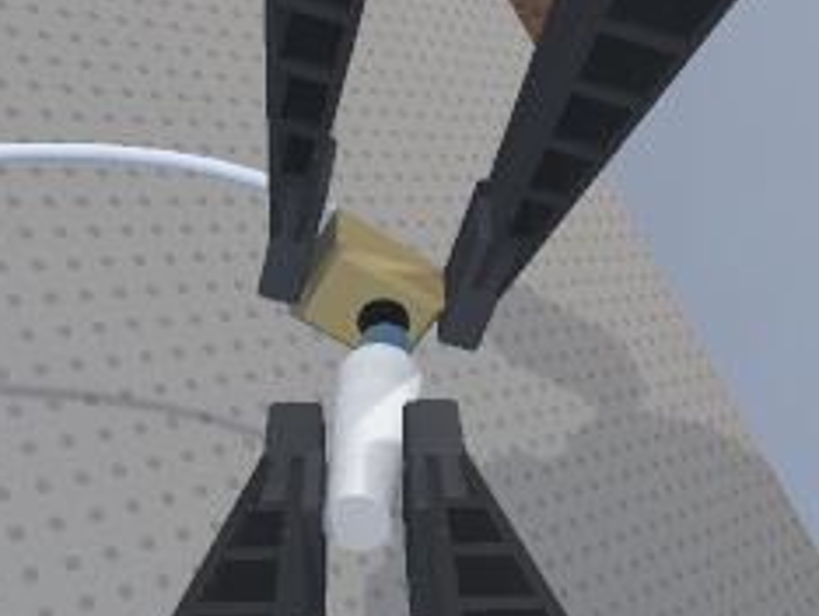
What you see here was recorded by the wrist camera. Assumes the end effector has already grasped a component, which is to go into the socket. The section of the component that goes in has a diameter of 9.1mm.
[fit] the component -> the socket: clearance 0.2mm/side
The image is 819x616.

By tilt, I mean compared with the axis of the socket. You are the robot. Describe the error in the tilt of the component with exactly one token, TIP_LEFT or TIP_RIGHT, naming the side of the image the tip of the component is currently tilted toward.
TIP_RIGHT
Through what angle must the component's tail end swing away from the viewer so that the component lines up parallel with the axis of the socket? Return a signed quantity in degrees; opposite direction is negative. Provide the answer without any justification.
3
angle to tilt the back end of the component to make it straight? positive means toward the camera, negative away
-3°
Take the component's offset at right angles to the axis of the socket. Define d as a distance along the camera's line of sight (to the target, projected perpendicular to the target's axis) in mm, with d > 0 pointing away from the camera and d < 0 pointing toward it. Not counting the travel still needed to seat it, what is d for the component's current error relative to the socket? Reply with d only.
-1.8
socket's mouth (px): (383, 322)
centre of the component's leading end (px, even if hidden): (385, 347)
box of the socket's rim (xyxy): [357, 298, 409, 345]
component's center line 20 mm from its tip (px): (375, 407)
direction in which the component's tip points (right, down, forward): [0.08, -0.53, 0.84]
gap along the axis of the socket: 12.1 mm
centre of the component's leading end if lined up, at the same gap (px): (385, 356)
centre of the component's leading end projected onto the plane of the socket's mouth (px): (383, 312)
